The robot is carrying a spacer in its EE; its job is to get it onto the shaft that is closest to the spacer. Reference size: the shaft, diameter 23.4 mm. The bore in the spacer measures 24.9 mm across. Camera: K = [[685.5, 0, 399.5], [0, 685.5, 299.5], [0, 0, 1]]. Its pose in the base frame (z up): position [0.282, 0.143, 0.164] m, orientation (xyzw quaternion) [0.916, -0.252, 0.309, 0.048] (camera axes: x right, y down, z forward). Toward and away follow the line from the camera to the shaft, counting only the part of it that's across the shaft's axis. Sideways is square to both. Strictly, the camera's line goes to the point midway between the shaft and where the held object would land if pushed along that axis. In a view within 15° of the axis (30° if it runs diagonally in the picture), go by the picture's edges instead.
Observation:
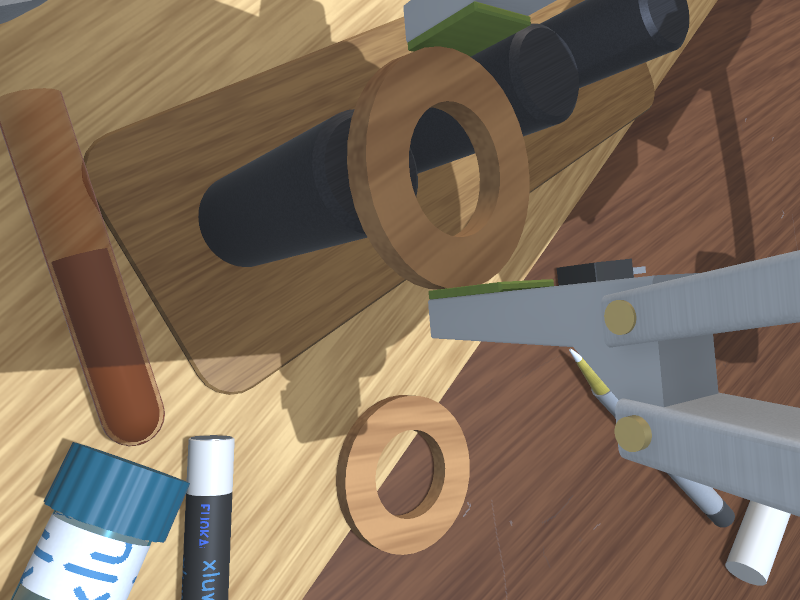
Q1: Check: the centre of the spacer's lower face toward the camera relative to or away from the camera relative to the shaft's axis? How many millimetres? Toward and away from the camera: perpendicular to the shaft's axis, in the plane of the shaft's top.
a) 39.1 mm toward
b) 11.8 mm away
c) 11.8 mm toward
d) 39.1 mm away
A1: b
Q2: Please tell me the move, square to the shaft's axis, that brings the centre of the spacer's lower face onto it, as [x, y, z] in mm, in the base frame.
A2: [-11.1, 6.2, 0.0]
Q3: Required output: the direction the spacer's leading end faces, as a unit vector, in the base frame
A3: [-0.07, 0.11, -0.99]
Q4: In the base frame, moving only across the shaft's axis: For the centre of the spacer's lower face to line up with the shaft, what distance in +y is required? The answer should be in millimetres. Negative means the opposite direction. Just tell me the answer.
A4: +6.2
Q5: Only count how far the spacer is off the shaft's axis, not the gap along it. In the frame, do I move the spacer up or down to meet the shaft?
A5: up
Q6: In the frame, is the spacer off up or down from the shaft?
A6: down
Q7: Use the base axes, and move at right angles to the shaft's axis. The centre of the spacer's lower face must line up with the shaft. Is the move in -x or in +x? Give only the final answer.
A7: -x
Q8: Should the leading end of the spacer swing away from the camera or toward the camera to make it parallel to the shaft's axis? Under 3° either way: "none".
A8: Away
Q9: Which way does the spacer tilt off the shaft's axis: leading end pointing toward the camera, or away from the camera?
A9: Toward
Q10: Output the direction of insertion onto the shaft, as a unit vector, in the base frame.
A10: [0.00, 0.00, -1.00]
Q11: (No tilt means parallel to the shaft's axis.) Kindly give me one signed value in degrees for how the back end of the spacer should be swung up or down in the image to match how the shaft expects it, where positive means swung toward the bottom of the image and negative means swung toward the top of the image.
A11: -5.7°
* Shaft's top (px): [372, 170]
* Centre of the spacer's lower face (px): [437, 173]
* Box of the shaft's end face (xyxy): [324, 115, 416, 224]
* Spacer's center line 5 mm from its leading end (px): [456, 169]
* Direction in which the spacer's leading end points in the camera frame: [-0.68, 0.01, 0.73]
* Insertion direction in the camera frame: [-0.59, 0.07, 0.80]
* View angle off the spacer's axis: 47.1°
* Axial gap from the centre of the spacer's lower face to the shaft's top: 3.0 mm
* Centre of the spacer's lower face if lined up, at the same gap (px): [382, 166]
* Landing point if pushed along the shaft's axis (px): [427, 177]
